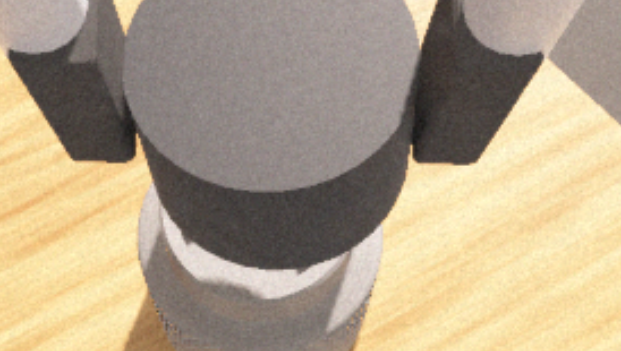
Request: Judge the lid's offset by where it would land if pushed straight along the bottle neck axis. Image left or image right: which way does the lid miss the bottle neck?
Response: Image right

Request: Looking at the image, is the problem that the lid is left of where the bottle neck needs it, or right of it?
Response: It's right of it.

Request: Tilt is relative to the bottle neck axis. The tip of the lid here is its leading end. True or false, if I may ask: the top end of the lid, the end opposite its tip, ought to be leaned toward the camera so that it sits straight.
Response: True

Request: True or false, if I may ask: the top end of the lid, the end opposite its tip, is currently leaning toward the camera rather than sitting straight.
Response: False

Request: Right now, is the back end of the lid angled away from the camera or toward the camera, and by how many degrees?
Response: Away from the camera, 5 degrees

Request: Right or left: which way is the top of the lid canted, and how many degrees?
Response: Left, 2 degrees

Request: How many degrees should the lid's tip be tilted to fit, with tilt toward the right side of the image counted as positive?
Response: -2°
